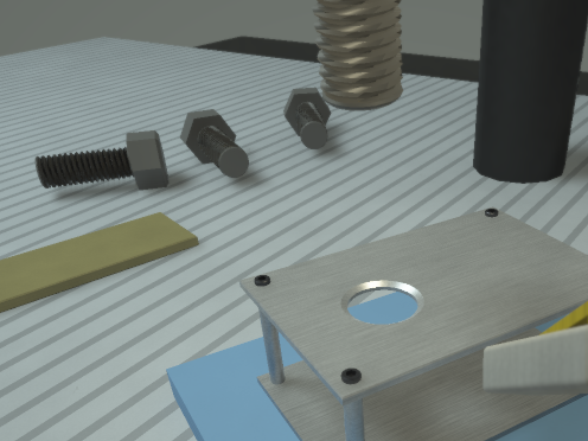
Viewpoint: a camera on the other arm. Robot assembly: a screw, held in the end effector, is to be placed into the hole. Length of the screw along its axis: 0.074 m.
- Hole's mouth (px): (382, 301)
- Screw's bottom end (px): (362, 95)
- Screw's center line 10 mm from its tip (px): (359, 50)
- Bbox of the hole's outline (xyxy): [347, 283, 417, 320]
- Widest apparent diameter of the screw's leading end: 75 px
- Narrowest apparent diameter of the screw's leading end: 30 px
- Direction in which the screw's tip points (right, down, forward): [0.04, 0.71, 0.70]
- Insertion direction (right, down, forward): [0.02, 0.80, 0.60]
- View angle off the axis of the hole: 58.4°
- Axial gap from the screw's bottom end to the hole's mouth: 55 mm
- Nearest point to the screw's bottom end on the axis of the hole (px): (378, 99)
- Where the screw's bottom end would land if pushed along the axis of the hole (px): (369, 292)
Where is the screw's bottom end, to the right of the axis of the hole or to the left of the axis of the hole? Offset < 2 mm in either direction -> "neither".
Left
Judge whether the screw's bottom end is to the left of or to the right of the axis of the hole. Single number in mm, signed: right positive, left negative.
-4
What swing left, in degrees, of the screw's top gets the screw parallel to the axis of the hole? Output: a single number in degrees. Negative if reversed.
-1.4
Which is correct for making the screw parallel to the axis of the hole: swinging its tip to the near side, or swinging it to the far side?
Near side
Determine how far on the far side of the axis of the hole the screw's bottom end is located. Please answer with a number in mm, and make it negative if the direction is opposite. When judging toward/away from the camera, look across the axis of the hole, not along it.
5
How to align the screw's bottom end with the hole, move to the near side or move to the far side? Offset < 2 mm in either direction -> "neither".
Near side
